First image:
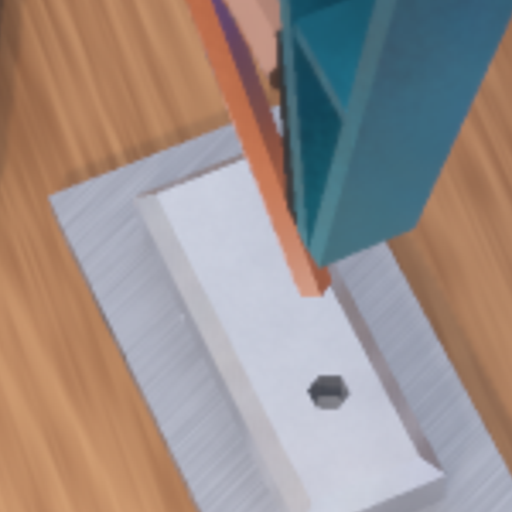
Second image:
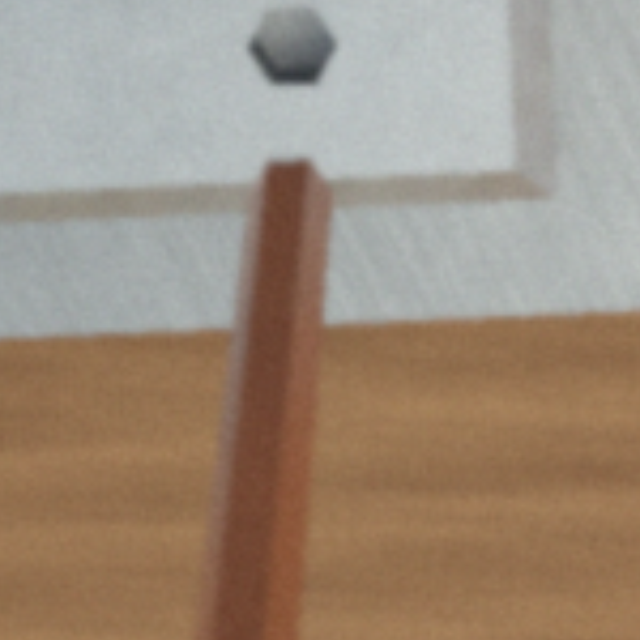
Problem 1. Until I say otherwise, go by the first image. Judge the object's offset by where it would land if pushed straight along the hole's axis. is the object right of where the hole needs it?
no

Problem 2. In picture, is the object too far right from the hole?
No

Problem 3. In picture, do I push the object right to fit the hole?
Yes

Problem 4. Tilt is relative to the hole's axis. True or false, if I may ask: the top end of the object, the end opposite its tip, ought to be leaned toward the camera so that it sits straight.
False

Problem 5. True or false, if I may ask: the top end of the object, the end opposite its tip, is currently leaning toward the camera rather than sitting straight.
True

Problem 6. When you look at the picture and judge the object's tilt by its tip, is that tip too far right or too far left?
The tip is too far right.

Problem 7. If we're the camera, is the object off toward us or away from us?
toward us

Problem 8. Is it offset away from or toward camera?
Toward
